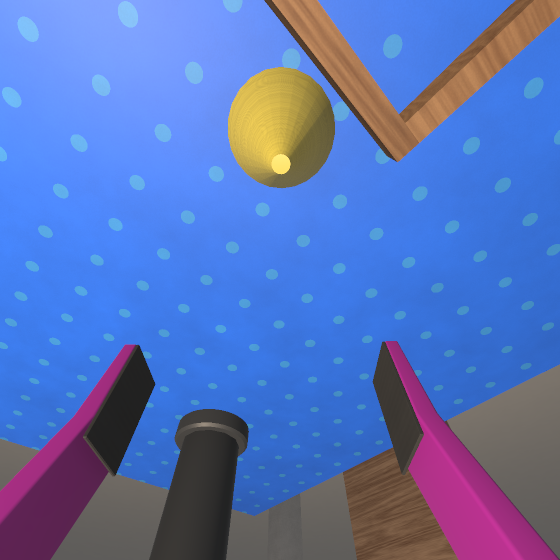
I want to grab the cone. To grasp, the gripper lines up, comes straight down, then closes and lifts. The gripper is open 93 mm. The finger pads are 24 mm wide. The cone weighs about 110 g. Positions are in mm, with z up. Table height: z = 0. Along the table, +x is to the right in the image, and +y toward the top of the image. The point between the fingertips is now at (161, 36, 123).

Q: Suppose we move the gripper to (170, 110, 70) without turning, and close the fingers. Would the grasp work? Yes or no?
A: Yes

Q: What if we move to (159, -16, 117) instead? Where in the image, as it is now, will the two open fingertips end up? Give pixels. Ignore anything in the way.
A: (174, 422) and (351, 420)

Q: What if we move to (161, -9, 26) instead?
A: (211, 305) and (330, 303)
